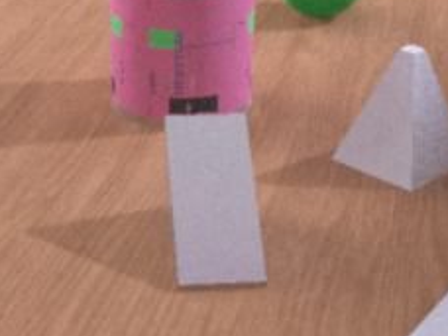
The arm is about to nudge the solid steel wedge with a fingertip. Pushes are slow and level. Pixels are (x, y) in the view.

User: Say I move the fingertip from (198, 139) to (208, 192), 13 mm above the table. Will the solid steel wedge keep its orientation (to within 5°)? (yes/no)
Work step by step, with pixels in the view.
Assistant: In the view, it goes mostly down.
The center of mass is at (210, 200). Projected to the push's height, it's at (210, 205).
The push's line passes through the center of mass.
Pushing down, through the center of mass, slides it with almost no turn.
Answer: yes
